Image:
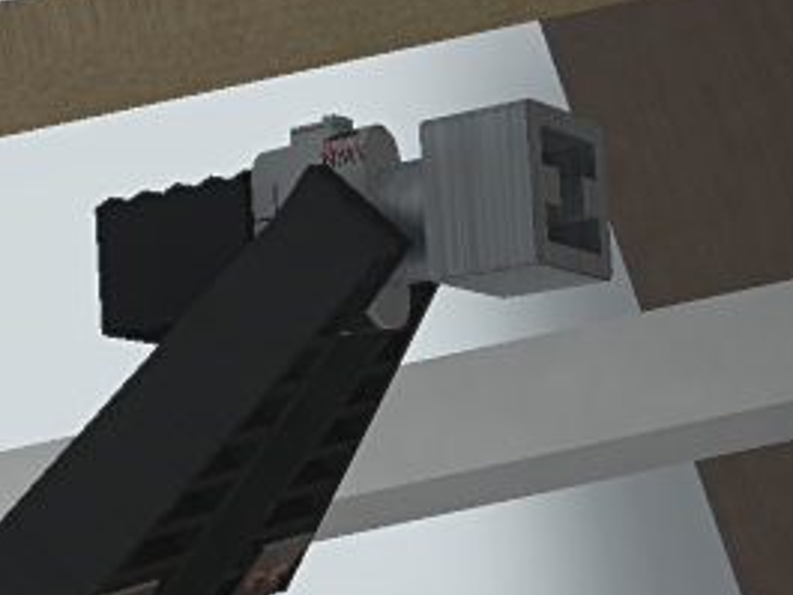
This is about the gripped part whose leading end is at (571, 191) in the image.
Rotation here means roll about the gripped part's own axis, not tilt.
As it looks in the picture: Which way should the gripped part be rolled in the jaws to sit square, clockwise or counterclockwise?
counterclockwise
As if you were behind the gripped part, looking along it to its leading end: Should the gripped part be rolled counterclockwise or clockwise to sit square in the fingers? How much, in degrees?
clockwise, 11.4 deg
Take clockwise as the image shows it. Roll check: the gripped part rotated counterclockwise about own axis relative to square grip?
no
